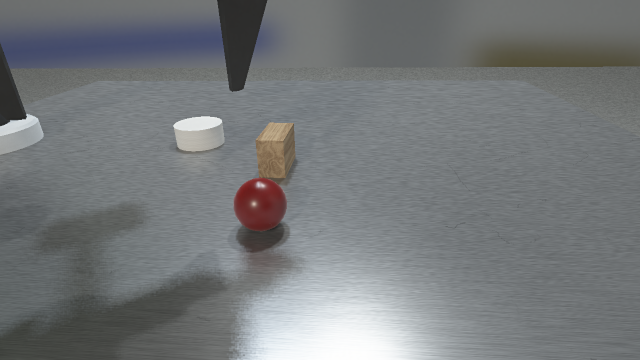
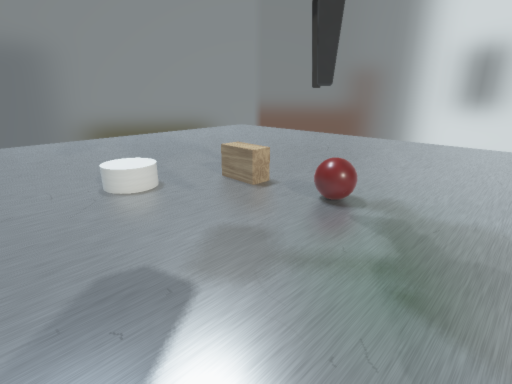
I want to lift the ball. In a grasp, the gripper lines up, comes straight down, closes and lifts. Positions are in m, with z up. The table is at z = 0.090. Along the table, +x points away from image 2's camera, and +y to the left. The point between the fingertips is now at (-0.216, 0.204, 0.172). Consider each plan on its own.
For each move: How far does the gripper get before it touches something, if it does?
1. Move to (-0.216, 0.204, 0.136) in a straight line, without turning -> All the way
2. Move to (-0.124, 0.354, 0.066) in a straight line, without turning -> About 0.160 m
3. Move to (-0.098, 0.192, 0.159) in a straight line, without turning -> All the way
